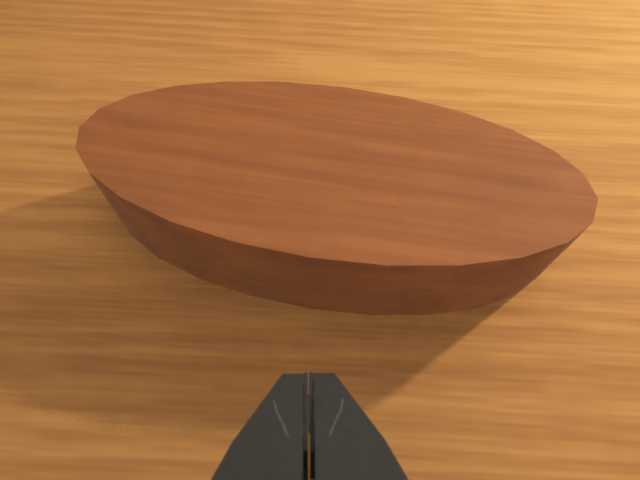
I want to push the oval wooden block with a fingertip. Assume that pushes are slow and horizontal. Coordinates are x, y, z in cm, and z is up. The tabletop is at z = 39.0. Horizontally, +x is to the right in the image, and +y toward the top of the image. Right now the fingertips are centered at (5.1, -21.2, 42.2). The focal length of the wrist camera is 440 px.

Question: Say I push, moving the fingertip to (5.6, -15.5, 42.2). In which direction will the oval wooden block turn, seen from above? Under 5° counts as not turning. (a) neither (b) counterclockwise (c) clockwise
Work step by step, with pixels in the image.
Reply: The push goes from (308, 384) to (326, 211).
In the image, it goes mostly up.
The center of mass is at (326, 196). Projected to the push's height, it's at (327, 175).
The push's line passes through the center of mass.
Pushing up, through the center of mass, slides it with almost no turn.
Answer: a

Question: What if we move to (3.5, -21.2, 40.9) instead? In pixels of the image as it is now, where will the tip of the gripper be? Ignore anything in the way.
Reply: (253, 394)
